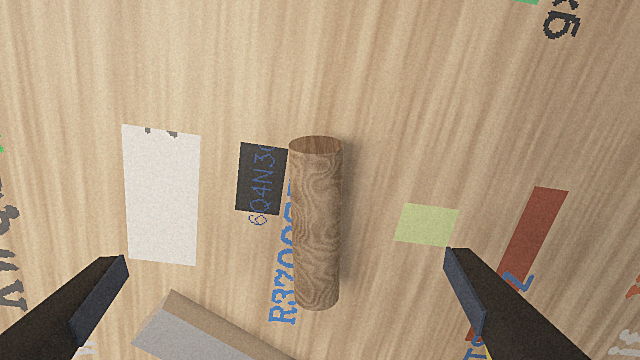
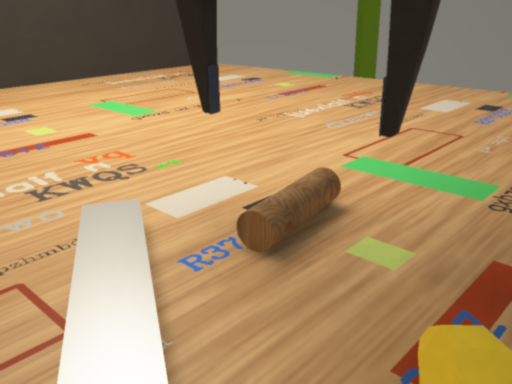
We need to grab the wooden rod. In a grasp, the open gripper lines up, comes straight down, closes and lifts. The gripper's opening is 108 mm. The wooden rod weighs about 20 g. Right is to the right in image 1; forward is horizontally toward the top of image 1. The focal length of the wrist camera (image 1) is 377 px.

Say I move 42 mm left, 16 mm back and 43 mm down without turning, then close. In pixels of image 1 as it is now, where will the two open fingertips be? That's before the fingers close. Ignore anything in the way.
(83, 235) and (319, 229)

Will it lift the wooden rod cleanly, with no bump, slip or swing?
No.
